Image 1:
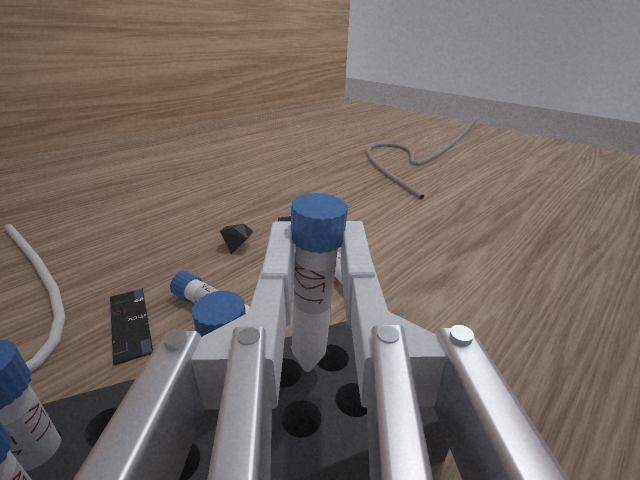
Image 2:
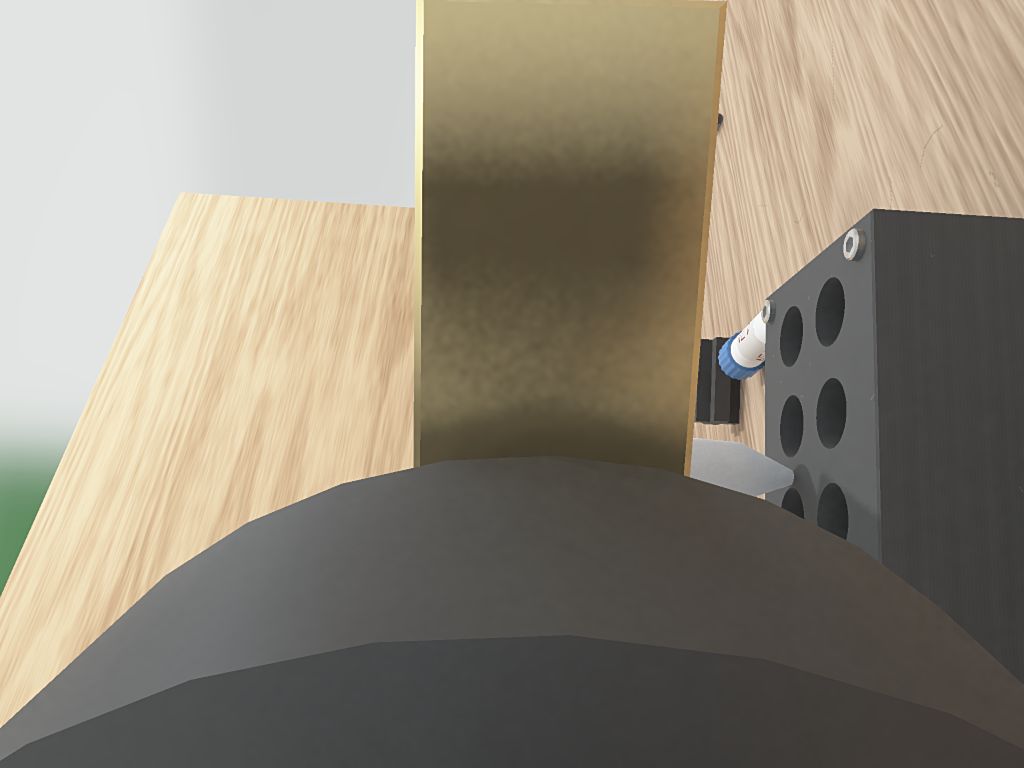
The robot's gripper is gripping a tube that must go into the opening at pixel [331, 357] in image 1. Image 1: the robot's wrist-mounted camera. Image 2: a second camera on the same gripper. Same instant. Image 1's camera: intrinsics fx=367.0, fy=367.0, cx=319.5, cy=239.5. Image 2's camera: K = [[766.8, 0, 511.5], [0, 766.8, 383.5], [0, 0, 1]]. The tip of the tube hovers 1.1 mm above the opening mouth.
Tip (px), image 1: [307, 368]
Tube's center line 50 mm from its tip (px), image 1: [314, 276]
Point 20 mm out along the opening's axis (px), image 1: [334, 324]
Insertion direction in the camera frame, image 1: [-0.03, 0.85, 0.52]
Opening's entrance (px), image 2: [791, 426]
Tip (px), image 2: [790, 477]
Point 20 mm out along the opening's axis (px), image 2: [708, 421]
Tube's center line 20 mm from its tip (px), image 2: [706, 469]
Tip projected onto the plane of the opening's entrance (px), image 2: [795, 477]
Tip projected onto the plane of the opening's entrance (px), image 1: [307, 370]

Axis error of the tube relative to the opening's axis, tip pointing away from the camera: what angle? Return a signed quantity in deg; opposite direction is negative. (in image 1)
1

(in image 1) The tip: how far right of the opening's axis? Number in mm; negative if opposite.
-10

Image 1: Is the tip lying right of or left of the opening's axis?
Left

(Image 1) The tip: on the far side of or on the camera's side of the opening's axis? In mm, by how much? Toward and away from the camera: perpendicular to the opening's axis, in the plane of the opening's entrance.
Camera's side, 7 mm

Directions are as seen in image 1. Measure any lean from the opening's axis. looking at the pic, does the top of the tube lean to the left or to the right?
right

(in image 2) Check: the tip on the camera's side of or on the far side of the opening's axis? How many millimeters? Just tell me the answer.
Camera's side, 4 mm

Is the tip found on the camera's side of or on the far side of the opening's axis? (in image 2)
Camera's side
